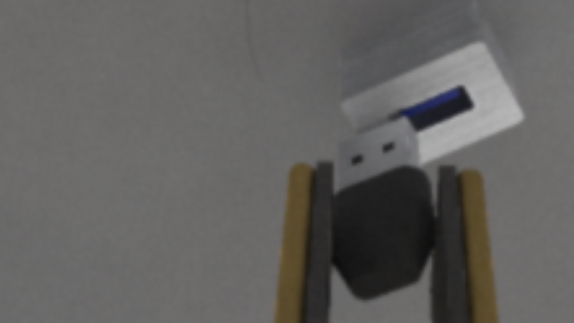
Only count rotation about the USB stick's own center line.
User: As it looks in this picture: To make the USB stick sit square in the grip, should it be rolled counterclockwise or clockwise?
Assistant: clockwise
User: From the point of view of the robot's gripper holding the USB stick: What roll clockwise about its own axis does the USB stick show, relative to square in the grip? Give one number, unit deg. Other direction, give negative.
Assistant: -28
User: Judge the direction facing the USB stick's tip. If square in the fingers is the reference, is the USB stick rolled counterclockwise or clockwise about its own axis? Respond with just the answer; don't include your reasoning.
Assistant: clockwise
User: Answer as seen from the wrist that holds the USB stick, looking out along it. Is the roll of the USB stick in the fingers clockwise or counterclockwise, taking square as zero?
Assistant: counterclockwise
